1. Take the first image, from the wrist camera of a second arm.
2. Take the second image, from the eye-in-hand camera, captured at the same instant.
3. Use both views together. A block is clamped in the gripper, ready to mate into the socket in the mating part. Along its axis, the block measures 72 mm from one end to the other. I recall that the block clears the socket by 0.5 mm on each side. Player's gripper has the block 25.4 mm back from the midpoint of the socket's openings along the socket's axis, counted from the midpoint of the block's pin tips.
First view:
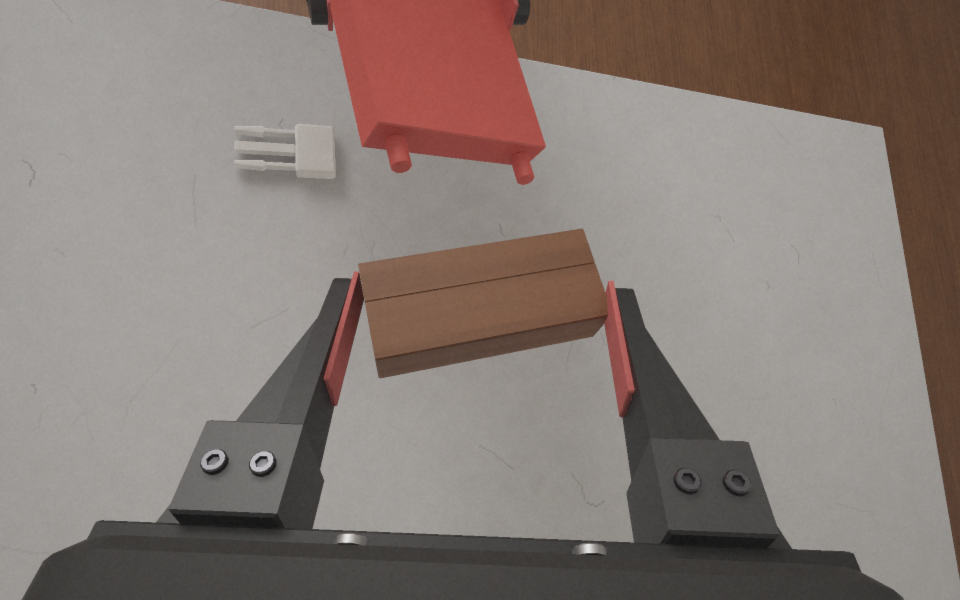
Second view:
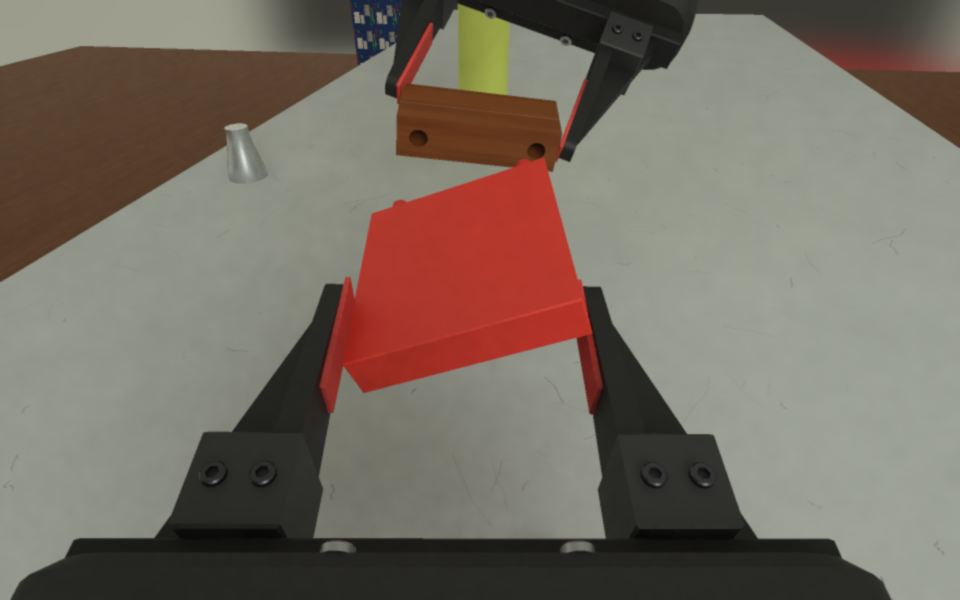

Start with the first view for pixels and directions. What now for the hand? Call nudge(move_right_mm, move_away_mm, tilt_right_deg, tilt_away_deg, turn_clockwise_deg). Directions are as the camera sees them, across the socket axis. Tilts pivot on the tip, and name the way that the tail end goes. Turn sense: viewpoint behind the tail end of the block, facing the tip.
nudge(-5.0, -1.4, 0, 6, 25)
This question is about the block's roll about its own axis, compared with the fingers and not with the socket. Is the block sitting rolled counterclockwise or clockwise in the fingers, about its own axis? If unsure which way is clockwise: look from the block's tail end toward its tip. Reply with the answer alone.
Counterclockwise
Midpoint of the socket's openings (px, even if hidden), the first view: [471, 259]
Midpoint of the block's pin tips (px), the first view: [468, 175]
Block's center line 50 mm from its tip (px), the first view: [427, 26]
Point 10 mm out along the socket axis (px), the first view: [463, 226]
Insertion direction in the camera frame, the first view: [0.23, 0.91, -0.35]
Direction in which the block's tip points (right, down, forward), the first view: [0.25, 0.94, -0.25]
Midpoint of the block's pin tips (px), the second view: [461, 186]
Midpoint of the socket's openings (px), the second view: [477, 144]
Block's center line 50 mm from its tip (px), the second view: [463, 286]
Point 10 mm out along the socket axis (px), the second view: [477, 160]
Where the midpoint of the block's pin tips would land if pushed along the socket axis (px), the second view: [462, 143]
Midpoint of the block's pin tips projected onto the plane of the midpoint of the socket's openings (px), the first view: [491, 257]
